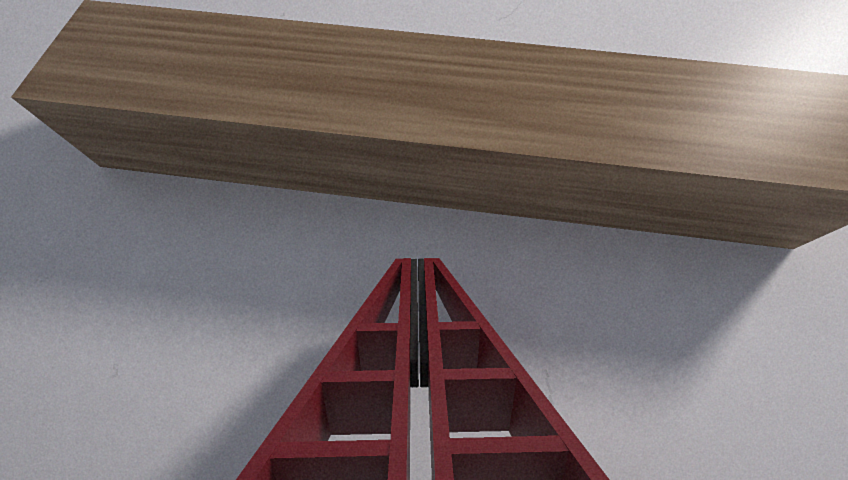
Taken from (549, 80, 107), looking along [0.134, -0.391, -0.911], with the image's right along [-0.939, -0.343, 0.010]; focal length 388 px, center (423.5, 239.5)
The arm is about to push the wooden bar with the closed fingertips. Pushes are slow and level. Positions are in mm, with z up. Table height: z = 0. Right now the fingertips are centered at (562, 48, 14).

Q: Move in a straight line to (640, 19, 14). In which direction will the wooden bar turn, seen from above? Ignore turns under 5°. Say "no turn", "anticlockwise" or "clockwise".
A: clockwise
